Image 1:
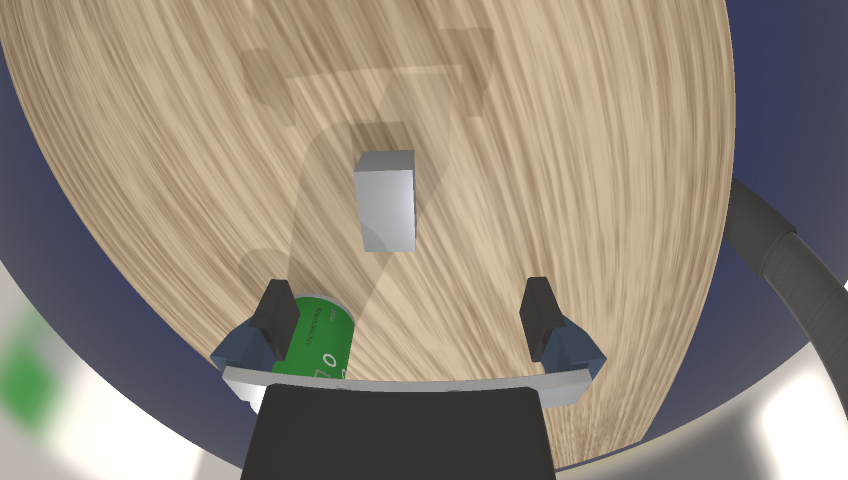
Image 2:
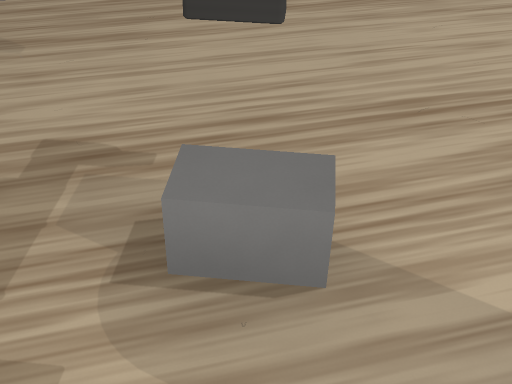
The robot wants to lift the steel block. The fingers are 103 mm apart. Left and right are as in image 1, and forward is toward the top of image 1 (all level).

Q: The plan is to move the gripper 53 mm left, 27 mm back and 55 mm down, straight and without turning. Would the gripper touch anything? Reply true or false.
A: false
